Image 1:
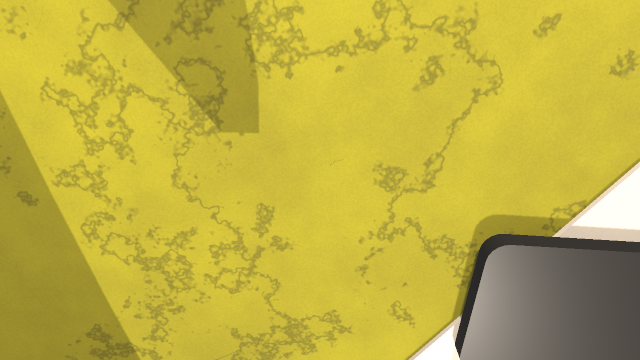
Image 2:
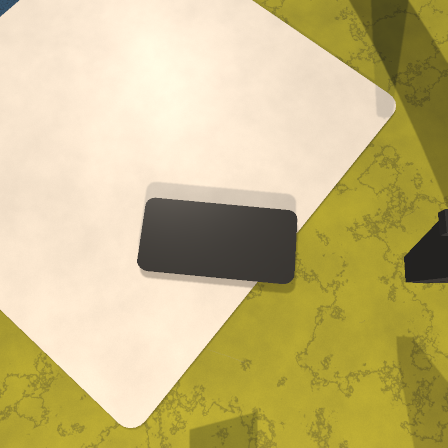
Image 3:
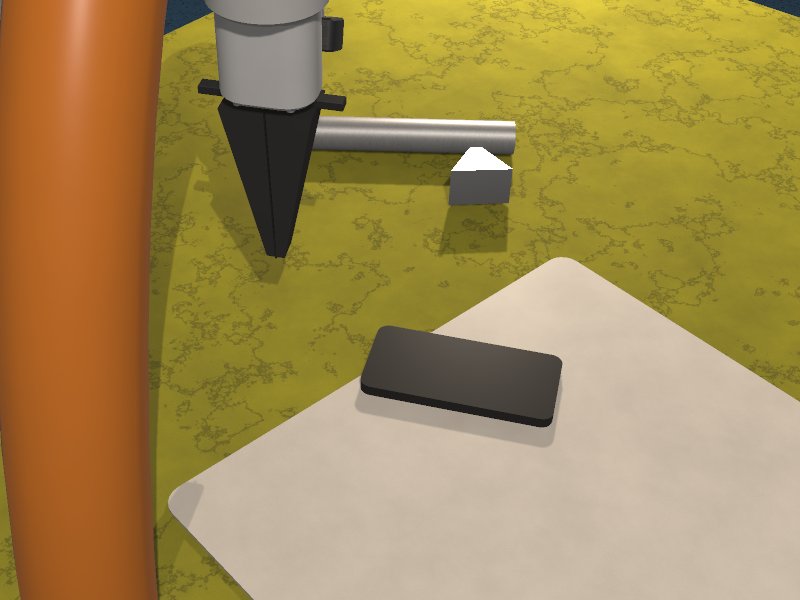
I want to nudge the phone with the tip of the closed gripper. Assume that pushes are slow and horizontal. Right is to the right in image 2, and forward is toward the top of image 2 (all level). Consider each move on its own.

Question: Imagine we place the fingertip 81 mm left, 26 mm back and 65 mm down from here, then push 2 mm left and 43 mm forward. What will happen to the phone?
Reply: It slides, and turns counterclockwise by about 15° (seen from above).

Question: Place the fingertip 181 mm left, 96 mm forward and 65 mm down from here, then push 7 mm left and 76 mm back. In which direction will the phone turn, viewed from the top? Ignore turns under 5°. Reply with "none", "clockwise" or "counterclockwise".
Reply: counterclockwise

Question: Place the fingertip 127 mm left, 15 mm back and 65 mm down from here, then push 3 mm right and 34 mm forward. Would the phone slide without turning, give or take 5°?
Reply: No.

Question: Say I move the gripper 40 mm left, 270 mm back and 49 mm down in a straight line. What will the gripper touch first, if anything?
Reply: The steel rod

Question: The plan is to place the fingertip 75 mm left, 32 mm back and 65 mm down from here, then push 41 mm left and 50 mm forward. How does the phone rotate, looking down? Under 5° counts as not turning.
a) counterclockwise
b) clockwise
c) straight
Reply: a

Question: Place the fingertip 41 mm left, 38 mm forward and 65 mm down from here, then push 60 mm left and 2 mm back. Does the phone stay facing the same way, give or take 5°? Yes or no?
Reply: Yes
